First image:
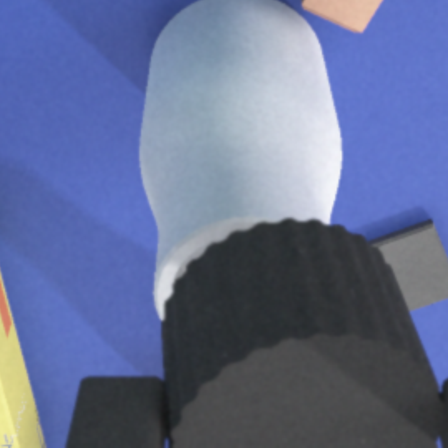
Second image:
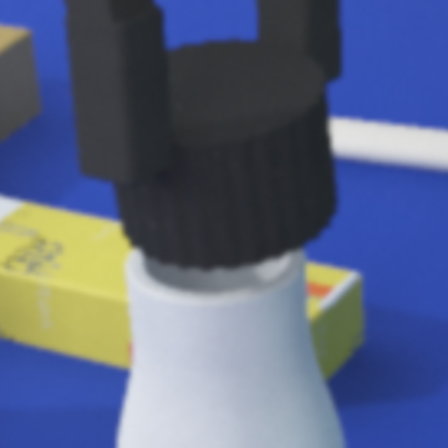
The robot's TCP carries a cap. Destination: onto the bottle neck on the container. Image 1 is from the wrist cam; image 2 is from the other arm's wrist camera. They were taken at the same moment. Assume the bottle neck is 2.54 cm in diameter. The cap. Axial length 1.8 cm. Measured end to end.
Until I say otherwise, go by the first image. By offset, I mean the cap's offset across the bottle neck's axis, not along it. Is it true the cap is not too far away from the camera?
Yes

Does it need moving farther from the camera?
Yes.

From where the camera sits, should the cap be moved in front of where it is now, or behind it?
behind

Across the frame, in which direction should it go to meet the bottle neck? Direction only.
left

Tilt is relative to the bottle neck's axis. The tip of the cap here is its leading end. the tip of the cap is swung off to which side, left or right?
left

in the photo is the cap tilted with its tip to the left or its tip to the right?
left
